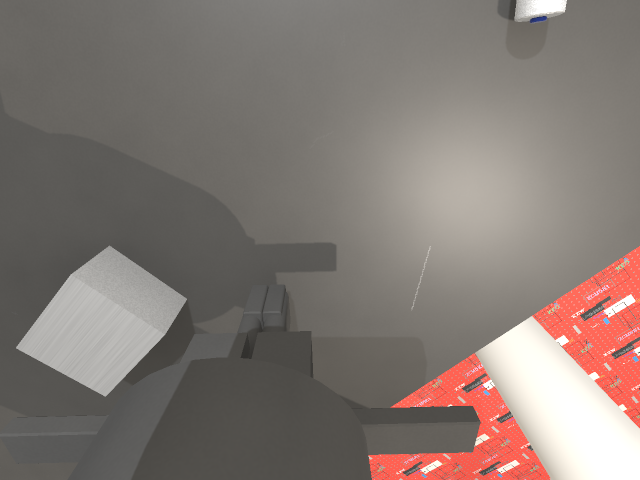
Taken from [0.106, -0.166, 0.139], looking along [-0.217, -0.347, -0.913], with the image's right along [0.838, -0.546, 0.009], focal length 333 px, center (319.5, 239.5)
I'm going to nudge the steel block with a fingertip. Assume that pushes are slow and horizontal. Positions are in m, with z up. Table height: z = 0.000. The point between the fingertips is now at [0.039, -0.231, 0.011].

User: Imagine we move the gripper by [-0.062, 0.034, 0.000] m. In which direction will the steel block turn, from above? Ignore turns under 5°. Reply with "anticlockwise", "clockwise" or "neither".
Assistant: neither

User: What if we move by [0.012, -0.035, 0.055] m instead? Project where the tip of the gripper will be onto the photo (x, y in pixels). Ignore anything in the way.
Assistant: [341, 457]

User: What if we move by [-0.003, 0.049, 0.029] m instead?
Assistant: [163, 261]
